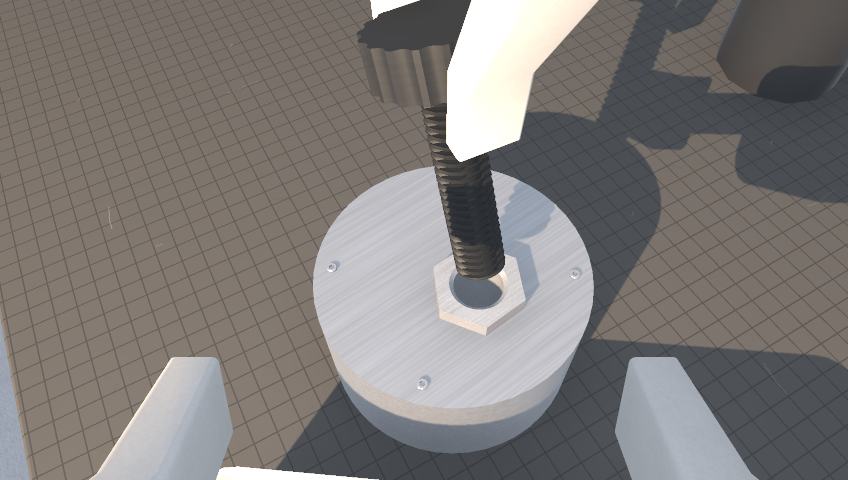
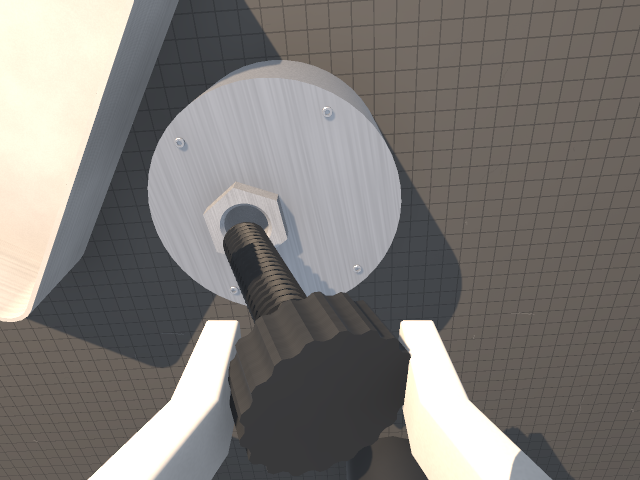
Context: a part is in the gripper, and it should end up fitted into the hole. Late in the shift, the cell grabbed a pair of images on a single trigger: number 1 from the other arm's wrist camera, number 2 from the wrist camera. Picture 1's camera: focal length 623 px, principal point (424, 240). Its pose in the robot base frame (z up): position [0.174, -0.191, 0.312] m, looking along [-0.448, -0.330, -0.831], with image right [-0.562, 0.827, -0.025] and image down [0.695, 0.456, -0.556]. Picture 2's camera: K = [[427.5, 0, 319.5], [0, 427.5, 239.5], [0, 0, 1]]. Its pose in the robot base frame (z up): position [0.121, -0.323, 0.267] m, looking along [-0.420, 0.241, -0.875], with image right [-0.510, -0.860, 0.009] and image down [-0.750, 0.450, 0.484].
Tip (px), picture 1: (480, 265)
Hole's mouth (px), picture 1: (478, 283)
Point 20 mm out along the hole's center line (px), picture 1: (481, 257)
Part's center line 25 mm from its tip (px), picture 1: (471, 213)
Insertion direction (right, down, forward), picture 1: [0.02, 0.56, 0.83]
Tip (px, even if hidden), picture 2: (244, 241)
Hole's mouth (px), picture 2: (245, 227)
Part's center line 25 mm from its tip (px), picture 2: (259, 268)
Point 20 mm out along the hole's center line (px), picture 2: (239, 248)
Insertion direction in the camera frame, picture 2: [-0.01, -0.48, 0.87]
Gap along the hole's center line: 12.0 mm
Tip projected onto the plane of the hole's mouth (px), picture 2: (248, 228)
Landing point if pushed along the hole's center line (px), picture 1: (479, 280)

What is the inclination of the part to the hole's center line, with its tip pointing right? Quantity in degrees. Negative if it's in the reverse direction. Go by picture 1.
13

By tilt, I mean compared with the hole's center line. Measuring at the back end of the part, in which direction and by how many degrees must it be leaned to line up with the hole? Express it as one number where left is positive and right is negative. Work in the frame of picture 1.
-13°

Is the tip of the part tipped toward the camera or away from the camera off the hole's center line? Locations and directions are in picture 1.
Toward

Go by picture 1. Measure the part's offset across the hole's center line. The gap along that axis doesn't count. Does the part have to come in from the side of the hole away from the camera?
Yes

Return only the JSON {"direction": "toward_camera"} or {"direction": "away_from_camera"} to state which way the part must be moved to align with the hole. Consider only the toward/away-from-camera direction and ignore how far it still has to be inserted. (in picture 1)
{"direction": "toward_camera"}

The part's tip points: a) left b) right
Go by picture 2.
a

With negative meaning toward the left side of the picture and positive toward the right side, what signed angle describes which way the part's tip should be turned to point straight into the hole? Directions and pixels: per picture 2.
+20°
